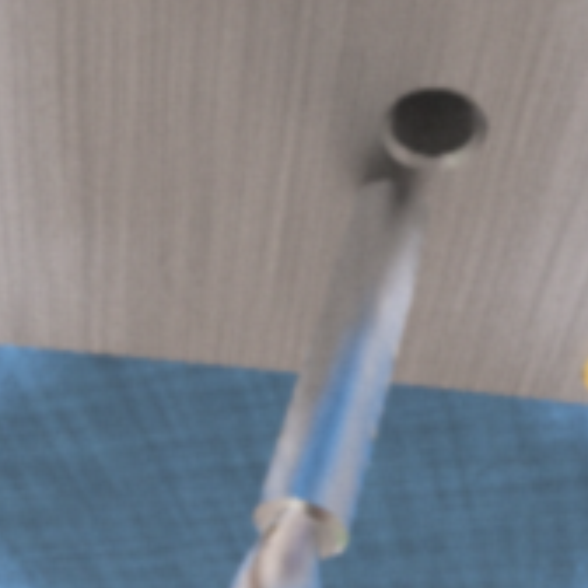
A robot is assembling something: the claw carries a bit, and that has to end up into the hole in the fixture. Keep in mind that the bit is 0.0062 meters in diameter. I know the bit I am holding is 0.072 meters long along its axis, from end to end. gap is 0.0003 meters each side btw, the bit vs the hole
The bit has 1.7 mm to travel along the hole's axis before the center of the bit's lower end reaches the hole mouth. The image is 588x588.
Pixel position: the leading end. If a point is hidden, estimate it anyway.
(393, 206)

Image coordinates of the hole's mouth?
(434, 129)

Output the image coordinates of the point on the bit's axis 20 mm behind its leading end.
(340, 392)

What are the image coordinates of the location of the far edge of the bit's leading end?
(394, 230)

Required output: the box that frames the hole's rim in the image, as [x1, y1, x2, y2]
[390, 94, 478, 163]

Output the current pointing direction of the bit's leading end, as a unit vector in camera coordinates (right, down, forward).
[0.30, -0.78, 0.55]

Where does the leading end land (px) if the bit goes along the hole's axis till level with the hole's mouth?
(392, 192)

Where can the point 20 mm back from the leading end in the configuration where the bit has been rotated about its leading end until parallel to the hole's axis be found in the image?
(399, 401)

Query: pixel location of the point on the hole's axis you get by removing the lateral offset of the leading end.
(435, 143)

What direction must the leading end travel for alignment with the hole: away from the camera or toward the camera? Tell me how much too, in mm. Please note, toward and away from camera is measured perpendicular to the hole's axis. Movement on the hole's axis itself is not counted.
6.2 mm toward

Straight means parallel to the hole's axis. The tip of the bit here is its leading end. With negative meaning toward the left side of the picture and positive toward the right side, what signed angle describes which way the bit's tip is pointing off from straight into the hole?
+12°

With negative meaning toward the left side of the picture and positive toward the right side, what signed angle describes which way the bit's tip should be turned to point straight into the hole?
-12°
